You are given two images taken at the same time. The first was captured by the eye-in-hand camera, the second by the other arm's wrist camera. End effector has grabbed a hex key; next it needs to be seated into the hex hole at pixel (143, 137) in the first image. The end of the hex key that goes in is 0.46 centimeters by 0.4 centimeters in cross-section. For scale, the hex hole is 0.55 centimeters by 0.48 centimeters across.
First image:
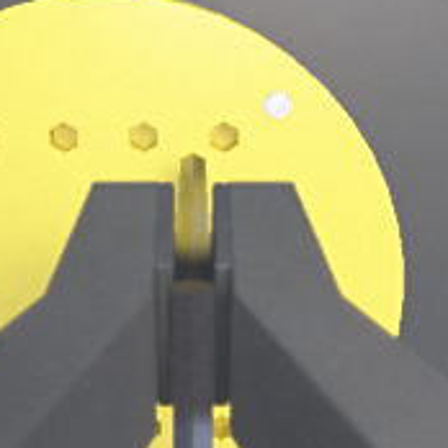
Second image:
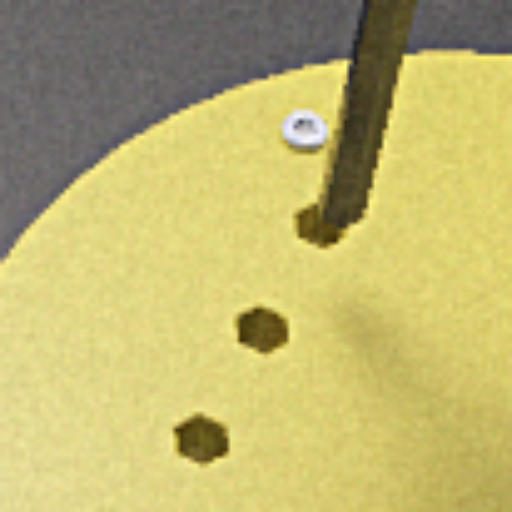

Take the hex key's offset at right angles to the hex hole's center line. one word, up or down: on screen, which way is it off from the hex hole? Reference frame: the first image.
down
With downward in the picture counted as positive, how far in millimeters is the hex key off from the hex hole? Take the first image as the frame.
+2.8 mm
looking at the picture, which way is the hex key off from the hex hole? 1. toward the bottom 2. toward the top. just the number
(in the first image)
1
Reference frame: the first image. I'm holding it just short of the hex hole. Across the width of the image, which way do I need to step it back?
To the left.
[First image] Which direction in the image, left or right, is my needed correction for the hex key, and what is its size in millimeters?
Left, 8.5 mm
